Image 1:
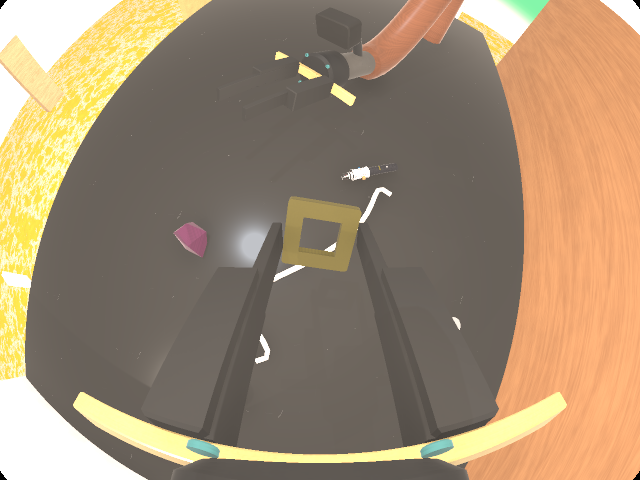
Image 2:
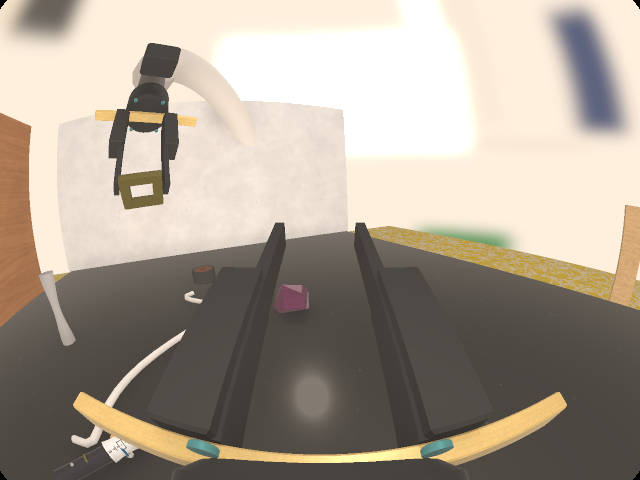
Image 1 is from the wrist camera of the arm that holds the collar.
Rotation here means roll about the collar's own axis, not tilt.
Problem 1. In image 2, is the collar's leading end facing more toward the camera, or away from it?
toward
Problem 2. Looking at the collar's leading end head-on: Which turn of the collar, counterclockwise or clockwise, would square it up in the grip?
clockwise
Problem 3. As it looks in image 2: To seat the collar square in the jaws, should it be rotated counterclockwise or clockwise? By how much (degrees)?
clockwise, 10°
